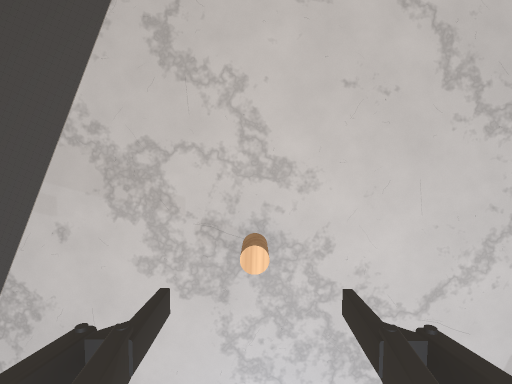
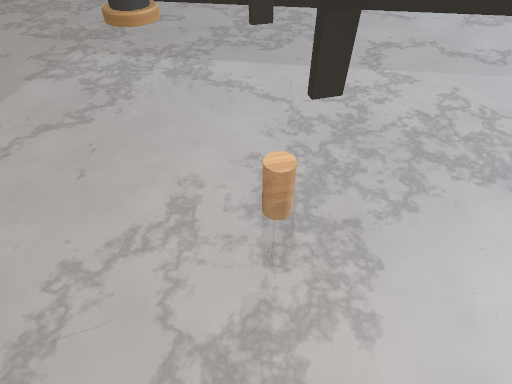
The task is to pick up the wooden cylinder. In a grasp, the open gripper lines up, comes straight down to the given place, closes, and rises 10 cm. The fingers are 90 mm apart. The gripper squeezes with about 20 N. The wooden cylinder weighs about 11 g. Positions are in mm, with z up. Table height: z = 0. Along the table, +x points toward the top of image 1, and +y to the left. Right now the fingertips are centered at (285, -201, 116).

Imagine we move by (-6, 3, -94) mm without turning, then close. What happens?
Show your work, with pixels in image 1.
Open fingertips: (198, 259) and (306, 259)
Their height above the table: 22 mm
Way in: clear.
The fingers overlap it by 23 mm from their tips.
Width at the pads: 22 mm
Once gripped, the pads press on it head-on.
Weight: about 11 g
Center of mass: (254, 252), 6 mm horizontally from the middle of where it's gripped
The pads can hold that.
Answer: It's held firmly, and lifts cleanly.

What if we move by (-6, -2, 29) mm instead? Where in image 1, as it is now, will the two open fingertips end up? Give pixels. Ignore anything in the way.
(156, 343) and (365, 344)

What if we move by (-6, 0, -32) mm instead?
(184, 288) and (327, 288)

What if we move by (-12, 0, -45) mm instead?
(189, 289) and (323, 290)

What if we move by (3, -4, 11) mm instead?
(170, 306) and (356, 307)

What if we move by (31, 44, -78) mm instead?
(141, 217) and (257, 218)

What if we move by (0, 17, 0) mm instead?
(138, 300) and (309, 301)

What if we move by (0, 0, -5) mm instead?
(172, 297) and (339, 298)
